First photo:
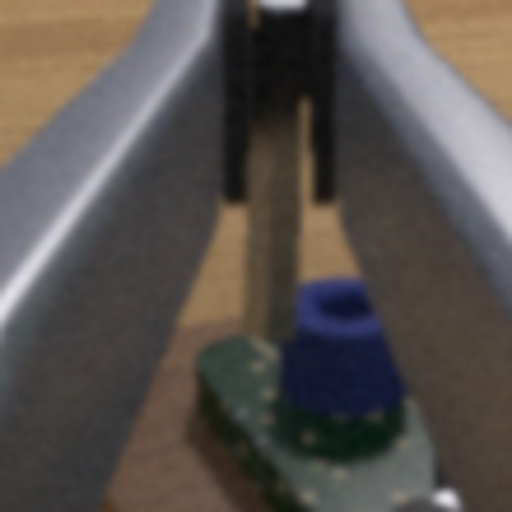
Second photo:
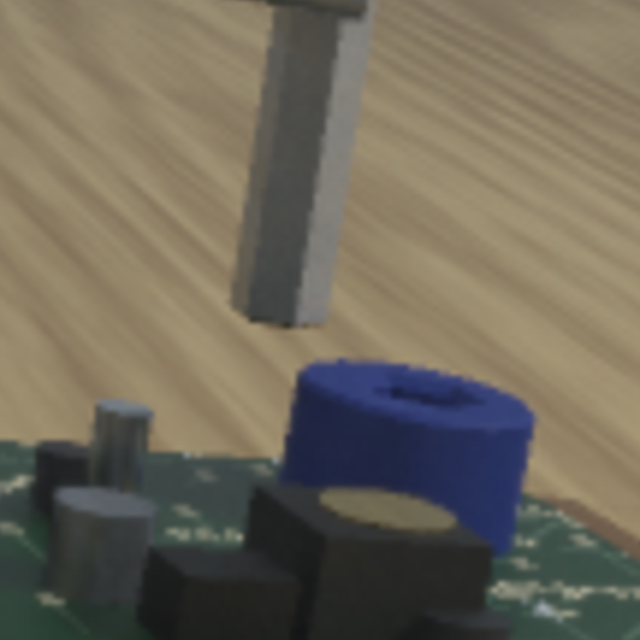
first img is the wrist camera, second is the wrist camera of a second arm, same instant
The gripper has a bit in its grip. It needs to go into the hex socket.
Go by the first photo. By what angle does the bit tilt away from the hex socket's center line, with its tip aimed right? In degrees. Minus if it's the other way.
-1.4
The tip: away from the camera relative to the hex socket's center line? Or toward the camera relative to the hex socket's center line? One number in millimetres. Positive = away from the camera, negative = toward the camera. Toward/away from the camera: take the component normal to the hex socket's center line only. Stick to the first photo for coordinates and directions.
-9.0
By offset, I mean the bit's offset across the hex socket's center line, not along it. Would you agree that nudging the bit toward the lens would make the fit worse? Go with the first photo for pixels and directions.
Yes
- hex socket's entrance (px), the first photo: [345, 304]
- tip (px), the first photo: [270, 331]
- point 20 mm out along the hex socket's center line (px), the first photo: [347, 121]
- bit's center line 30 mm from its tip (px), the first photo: [280, 44]
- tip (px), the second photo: [276, 318]
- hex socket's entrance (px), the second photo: [417, 389]
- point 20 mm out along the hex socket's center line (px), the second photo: [478, 63]
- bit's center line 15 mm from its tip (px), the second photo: [313, 82]
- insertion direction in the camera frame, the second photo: [-0.17, 0.98, 0.12]
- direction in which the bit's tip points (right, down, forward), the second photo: [-0.15, 0.98, 0.14]
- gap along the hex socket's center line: 1.2 mm
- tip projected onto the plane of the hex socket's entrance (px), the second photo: [273, 337]
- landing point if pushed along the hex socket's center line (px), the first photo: [270, 343]
